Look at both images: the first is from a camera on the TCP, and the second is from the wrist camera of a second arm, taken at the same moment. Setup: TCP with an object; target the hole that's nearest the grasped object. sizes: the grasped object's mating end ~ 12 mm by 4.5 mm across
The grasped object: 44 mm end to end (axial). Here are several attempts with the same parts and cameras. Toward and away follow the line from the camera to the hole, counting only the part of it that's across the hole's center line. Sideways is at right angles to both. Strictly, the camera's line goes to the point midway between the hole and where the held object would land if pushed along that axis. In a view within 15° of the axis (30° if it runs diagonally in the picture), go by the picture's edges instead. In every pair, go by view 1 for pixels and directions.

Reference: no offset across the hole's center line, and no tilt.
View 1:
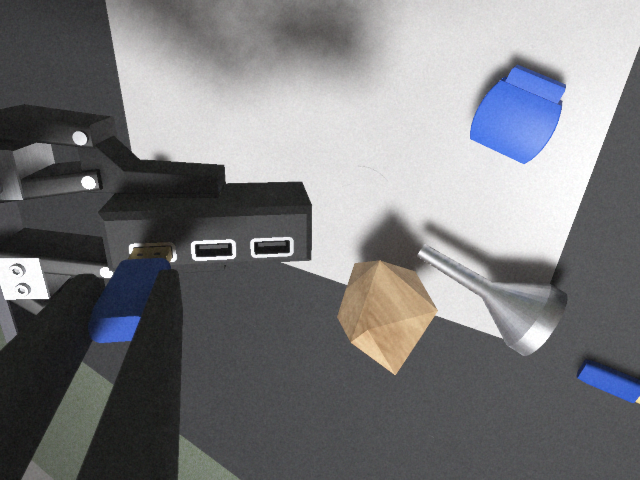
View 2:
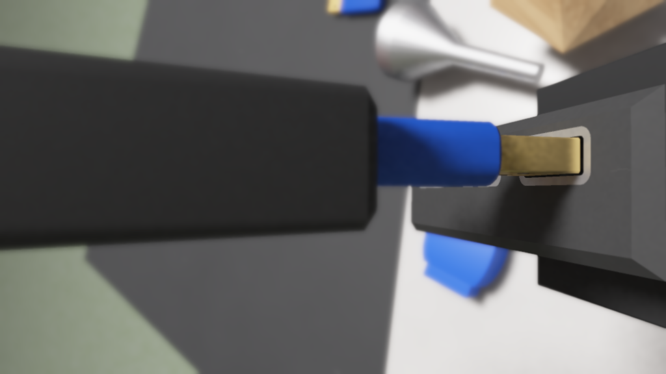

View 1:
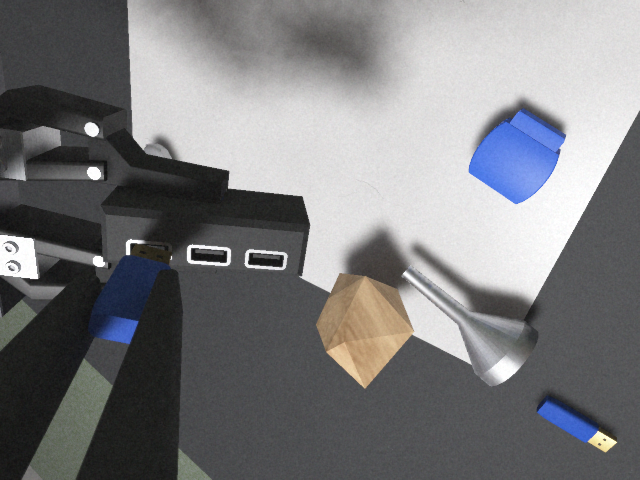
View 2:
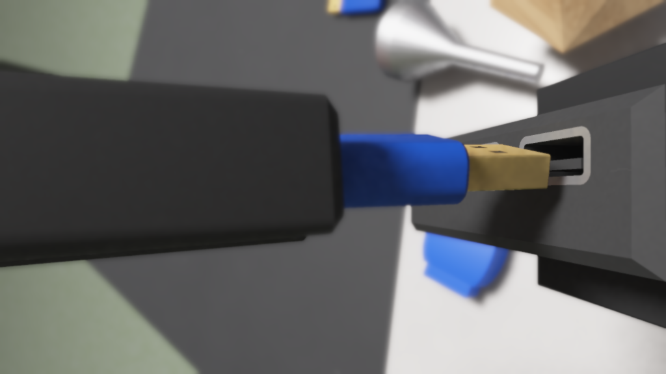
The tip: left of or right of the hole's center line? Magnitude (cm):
Right, 0.14 cm

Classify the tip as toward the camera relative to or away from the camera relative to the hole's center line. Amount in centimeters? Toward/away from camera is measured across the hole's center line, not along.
Toward, 0.15 cm
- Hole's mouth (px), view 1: (149, 250)
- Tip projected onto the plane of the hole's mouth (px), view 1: (155, 249)
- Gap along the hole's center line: 0.31 cm

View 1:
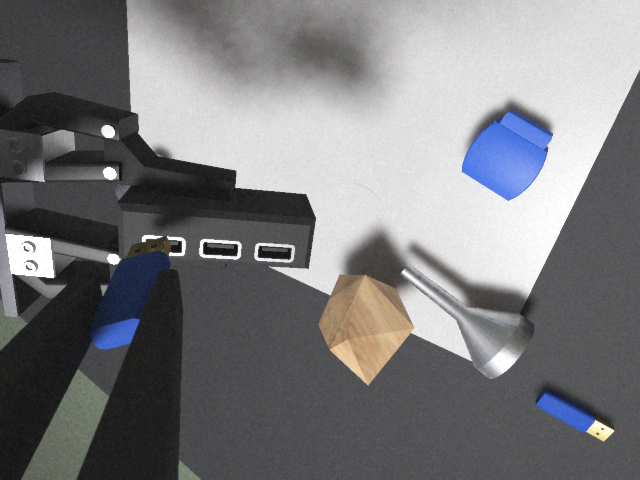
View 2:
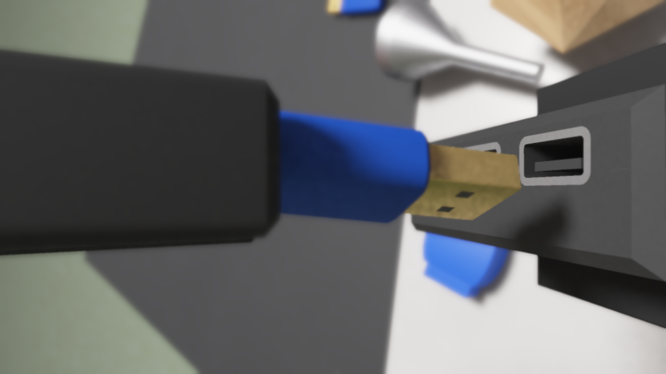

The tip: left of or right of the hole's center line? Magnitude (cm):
Left, 0.36 cm

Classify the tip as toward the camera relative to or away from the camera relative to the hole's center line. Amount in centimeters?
Toward, 0.34 cm
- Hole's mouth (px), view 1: (163, 245)
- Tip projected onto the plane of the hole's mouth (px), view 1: (157, 233)
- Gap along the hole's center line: 1.01 cm

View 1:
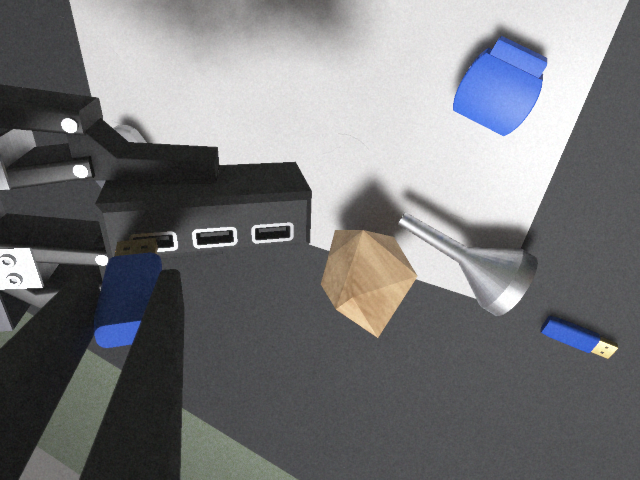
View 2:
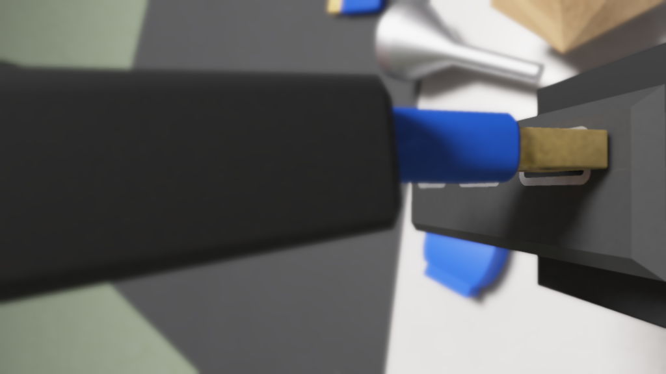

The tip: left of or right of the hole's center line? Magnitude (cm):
Left, 0.47 cm

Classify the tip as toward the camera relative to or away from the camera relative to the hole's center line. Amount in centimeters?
Away, 0.18 cm
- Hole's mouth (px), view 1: (153, 242)
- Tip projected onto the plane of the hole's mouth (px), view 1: (138, 244)
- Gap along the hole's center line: 0.04 cm

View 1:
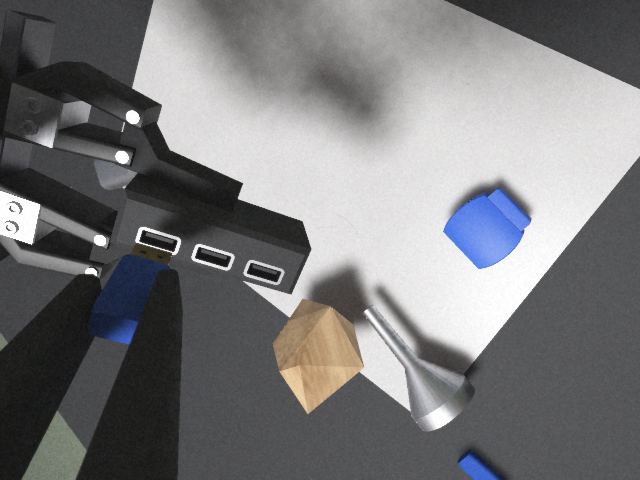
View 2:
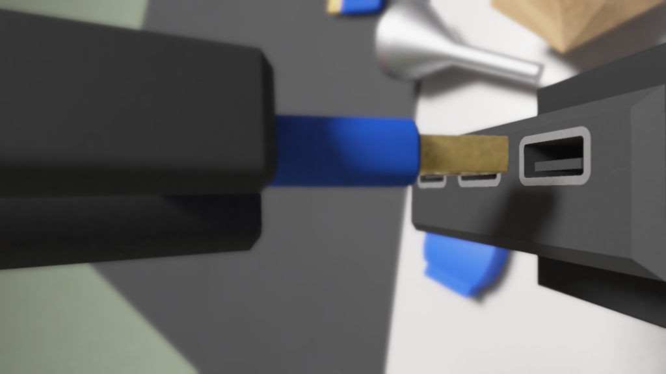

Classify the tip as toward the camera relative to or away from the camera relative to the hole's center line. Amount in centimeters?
Toward, 0.01 cm
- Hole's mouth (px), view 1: (158, 241)
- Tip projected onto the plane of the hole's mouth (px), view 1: (158, 240)
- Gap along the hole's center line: 1.03 cm
